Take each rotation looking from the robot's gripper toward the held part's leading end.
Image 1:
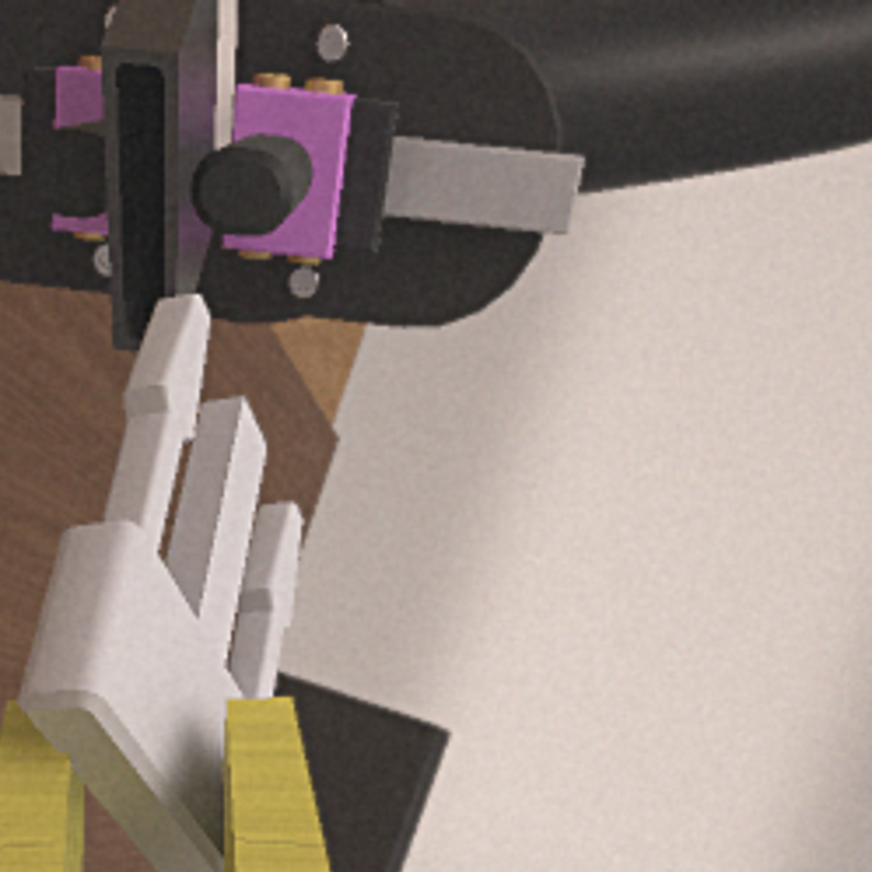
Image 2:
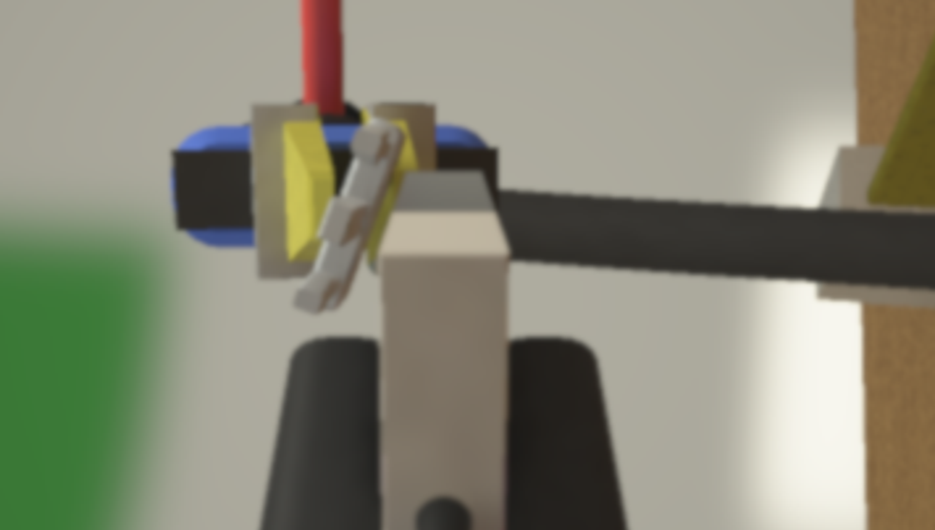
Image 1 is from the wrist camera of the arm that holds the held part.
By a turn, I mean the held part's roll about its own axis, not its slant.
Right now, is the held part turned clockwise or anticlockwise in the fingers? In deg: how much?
22° anticlockwise
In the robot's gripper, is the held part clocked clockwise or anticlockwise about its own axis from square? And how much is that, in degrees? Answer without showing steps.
22° anticlockwise
